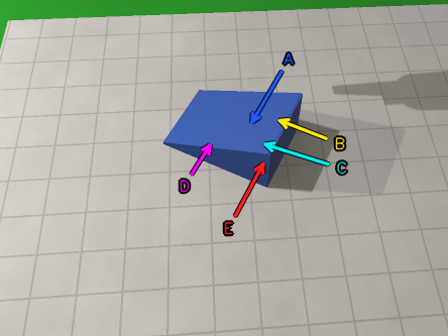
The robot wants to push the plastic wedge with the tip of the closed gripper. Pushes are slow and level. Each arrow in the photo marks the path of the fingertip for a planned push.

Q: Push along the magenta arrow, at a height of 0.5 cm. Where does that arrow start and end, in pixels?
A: From [191, 173] to [209, 145]

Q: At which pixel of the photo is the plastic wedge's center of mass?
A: [246, 131]

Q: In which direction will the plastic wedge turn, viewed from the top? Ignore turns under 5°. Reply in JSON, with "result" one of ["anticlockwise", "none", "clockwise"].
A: {"result": "clockwise"}
